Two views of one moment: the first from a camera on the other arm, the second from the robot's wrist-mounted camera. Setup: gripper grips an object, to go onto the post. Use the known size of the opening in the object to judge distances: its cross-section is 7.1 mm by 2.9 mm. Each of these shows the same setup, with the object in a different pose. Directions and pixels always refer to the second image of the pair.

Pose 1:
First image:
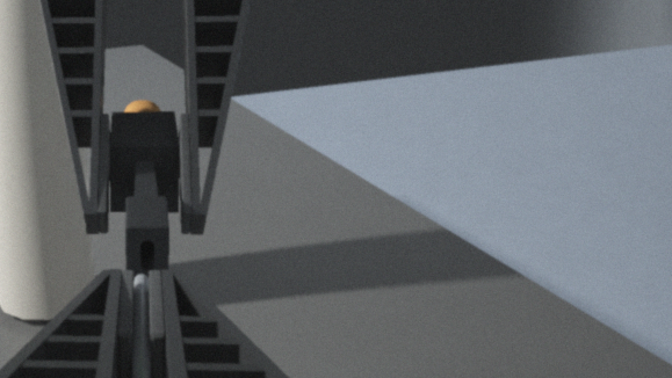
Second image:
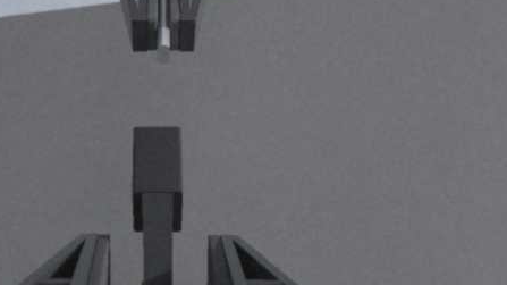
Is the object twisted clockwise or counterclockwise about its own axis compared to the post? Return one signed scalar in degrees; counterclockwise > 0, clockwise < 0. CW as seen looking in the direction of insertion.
0

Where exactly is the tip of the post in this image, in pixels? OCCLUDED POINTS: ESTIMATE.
[163, 54]

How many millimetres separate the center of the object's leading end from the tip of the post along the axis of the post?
21.4 mm

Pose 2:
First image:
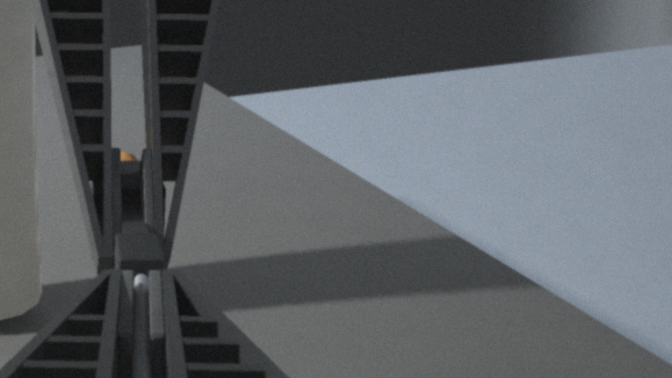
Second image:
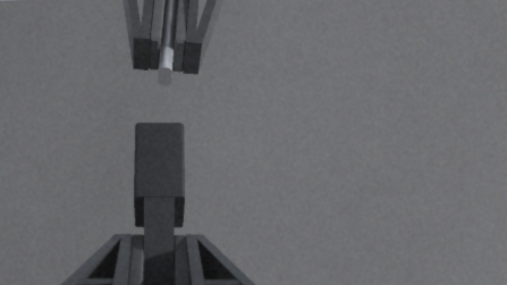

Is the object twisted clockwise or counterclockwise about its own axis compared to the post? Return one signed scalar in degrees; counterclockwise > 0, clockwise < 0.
2

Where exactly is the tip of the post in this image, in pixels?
[164, 76]

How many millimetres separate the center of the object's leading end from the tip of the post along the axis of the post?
11.5 mm
